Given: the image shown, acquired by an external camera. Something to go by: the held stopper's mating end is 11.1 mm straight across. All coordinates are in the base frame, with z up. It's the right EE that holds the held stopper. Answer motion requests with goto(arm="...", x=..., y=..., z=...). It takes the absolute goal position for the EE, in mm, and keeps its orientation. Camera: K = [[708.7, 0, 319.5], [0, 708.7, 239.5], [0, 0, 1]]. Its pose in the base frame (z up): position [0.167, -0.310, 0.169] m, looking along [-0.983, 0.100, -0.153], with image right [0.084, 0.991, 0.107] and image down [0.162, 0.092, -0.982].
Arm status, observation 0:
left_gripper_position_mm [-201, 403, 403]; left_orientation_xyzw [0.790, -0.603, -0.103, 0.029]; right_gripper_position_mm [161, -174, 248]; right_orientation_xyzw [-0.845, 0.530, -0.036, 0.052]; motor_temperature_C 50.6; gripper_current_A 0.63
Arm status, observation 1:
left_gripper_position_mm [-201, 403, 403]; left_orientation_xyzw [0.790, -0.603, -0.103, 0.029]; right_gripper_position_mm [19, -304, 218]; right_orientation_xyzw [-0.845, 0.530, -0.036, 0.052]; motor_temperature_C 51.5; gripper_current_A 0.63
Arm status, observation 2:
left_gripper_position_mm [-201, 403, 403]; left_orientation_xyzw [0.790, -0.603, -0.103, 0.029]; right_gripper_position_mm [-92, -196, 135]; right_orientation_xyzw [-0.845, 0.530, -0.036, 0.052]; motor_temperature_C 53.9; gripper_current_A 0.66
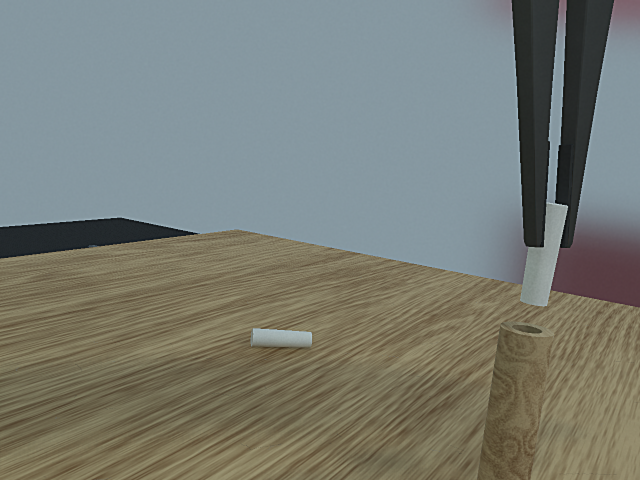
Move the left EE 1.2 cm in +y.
goto(arm="left", x=-201, y=415, z=403)
